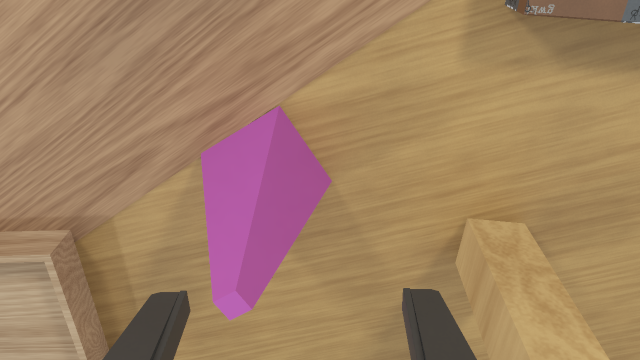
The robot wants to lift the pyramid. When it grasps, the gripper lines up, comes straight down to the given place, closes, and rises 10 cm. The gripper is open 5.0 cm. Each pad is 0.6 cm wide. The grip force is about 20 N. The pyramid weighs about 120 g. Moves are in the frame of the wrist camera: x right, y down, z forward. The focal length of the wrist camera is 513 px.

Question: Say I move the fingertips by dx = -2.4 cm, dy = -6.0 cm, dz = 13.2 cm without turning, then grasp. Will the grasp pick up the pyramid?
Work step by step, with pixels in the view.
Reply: Open fingertips: (208, 116) and (309, 114)
Their height above the table: 2.2 cm
Way in: clear.
Between the pads: nothing. They close 0.6 cm to the side of it.
Answer: No

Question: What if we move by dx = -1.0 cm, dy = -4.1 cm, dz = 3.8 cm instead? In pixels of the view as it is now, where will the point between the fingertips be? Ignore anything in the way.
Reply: (269, 137)

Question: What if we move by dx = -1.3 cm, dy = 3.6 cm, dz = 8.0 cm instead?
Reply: (271, 344)
